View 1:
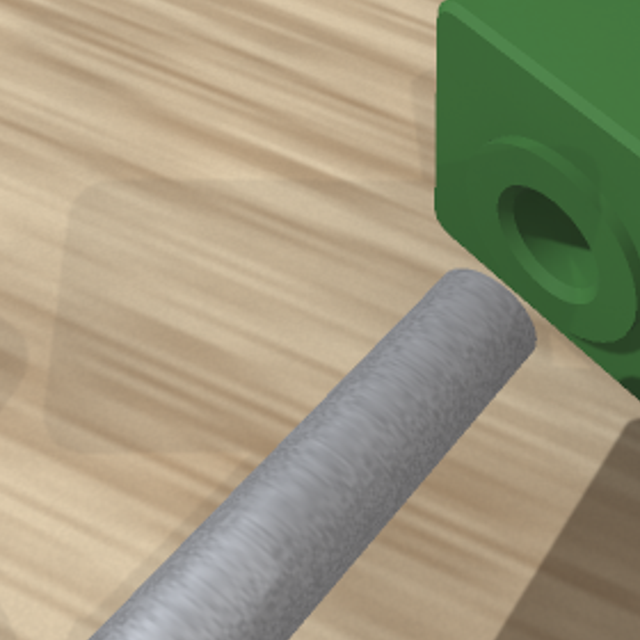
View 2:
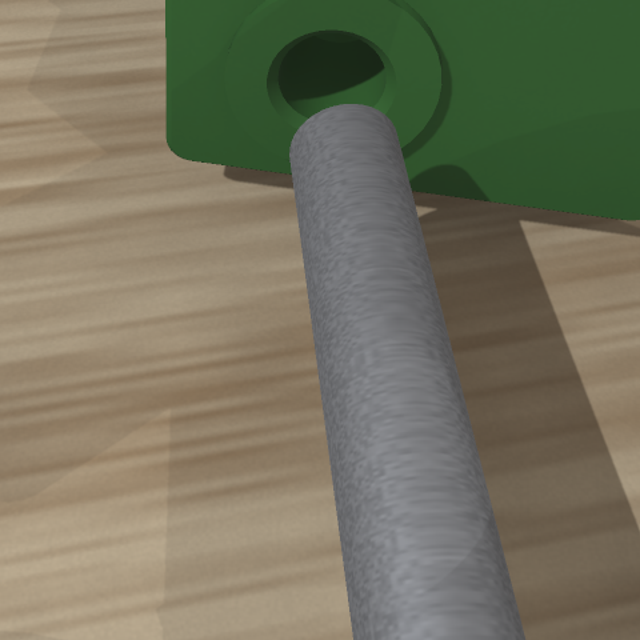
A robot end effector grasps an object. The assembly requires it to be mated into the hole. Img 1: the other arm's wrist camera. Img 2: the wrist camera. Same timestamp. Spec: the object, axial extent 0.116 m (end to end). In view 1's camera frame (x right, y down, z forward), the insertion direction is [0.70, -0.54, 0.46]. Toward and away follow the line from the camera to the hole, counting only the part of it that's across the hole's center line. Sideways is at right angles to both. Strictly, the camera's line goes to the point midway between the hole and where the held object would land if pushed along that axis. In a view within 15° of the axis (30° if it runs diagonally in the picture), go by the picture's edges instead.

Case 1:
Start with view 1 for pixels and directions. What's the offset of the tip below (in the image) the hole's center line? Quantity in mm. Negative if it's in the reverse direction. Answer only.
+2.5
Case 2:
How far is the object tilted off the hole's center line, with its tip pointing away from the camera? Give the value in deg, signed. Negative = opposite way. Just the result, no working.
+8
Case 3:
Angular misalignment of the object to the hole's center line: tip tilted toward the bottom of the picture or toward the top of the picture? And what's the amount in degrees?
up, 8°
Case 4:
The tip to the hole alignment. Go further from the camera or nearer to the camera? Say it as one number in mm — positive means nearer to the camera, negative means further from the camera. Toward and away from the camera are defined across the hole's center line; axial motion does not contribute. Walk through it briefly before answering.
View 1: tip at (487, 314), hole at (547, 245)
View 2: tip at (343, 149), hole at (330, 86)
Let g be the gap along the axis, d the offset away from view 1's camera, and s the offset downward in view 1
s ≈ 2.5 mm
In view 1 it looks 12.3 mm out along the axis: 0.88 g + 0.48 d = 12.3
In view 2 it looks 3.0 mm across the axis (right is positive): -0.45 d + 0.89 s = 3.0
Solving: g = 14.9 mm, d = -1.7 mm
Final answer: -1.7
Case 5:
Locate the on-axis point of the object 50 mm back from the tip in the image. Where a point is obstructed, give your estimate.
(232, 594)
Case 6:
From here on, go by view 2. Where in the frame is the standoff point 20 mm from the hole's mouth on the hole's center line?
(320, 173)
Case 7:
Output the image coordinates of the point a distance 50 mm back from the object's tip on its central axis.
(396, 424)
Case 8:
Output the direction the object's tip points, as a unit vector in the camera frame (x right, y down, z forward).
[-0.03, -0.79, 0.61]
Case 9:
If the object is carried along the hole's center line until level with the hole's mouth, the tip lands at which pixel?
(350, 86)
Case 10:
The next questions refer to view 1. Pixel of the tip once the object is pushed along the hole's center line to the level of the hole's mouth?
(562, 255)
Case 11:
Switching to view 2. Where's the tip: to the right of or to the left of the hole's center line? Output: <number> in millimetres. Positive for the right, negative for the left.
+3.0
